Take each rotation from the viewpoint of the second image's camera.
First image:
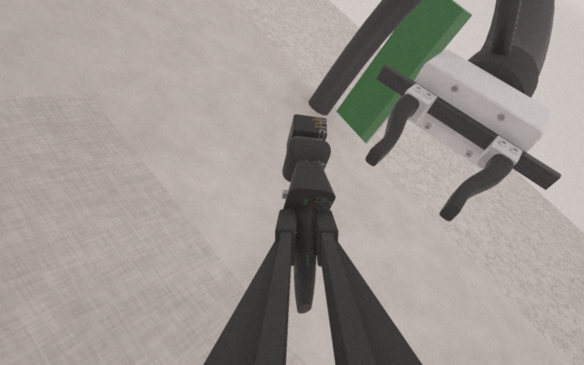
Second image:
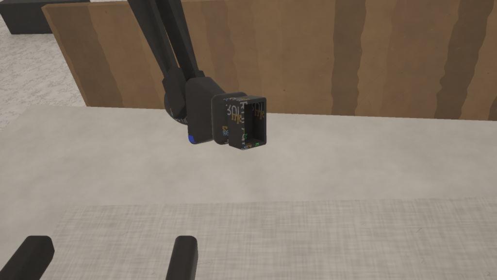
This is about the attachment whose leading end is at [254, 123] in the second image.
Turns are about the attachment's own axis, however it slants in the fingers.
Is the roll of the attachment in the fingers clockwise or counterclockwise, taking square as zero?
counterclockwise
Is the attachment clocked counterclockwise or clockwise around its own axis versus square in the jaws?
counterclockwise
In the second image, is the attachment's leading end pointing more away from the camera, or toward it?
toward
